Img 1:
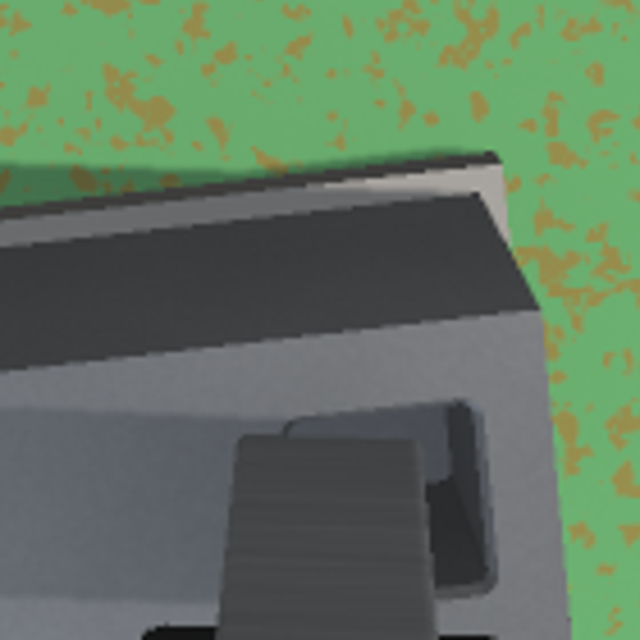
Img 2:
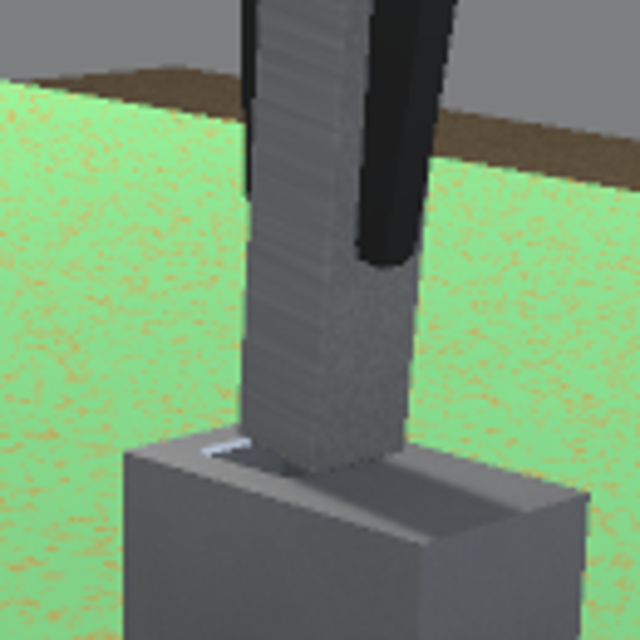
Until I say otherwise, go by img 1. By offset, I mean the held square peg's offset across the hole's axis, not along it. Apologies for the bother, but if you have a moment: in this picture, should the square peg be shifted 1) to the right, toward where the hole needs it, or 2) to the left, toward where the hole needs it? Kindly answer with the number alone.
1
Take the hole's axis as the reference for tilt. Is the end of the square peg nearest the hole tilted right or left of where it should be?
right
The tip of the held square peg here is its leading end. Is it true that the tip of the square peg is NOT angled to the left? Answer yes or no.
yes
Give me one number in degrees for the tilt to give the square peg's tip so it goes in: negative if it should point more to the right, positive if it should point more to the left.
+6°
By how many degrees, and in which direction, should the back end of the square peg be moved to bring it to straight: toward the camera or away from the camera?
4°, away from the camera
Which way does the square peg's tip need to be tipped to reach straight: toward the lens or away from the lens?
Toward the lens, by 4°.
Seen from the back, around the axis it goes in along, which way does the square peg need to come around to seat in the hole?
Counterclockwise
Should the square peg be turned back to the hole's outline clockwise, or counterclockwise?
counterclockwise
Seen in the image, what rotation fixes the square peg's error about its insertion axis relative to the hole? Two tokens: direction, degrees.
anticlockwise 6
